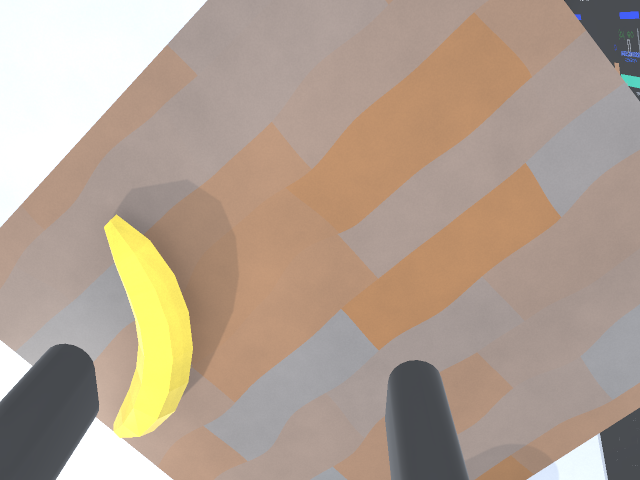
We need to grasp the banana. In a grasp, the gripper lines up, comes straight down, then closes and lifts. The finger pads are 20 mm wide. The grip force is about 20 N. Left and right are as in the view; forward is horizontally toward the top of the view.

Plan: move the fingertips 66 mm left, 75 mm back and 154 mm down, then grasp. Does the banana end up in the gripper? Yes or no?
Yes

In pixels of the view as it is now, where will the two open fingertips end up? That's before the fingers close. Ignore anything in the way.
(110, 333) and (230, 338)

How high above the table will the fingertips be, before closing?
7 mm
